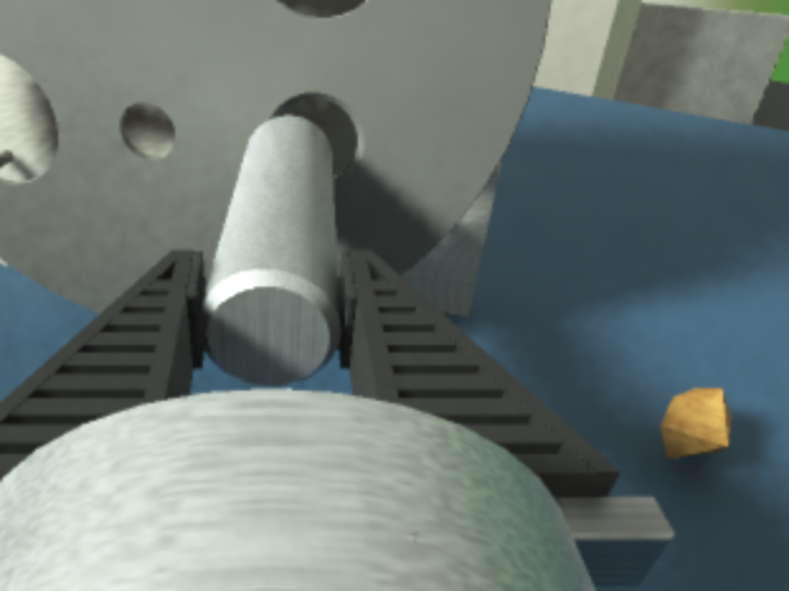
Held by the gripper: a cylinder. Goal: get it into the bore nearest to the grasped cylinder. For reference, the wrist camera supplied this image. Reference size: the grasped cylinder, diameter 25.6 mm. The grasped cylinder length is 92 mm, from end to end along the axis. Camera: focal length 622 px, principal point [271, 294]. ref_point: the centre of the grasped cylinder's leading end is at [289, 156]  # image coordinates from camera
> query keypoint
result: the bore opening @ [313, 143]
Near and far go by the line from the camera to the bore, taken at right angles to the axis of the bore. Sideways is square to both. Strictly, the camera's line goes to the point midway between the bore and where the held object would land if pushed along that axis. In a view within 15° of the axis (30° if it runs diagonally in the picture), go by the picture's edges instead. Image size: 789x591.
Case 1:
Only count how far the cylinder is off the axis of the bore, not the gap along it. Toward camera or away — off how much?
6.3 mm away from the camera.

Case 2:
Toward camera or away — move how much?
6.3 mm toward the camera.

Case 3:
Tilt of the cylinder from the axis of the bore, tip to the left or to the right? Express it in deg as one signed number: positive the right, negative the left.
-6.9

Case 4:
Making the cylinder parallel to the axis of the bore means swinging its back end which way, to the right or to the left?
Left

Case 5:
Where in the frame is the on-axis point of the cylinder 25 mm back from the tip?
[285, 188]

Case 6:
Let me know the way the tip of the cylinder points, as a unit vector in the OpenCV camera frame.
[0.06, -0.53, 0.84]

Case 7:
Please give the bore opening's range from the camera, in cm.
19.1 cm

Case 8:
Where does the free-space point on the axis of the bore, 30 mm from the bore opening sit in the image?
[298, 180]

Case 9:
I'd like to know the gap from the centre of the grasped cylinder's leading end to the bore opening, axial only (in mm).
1.5

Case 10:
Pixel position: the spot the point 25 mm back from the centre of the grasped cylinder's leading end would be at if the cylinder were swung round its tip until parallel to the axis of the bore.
[273, 187]

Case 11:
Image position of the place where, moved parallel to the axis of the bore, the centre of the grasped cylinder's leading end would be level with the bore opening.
[289, 154]

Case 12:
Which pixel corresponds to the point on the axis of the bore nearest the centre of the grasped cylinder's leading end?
[313, 145]
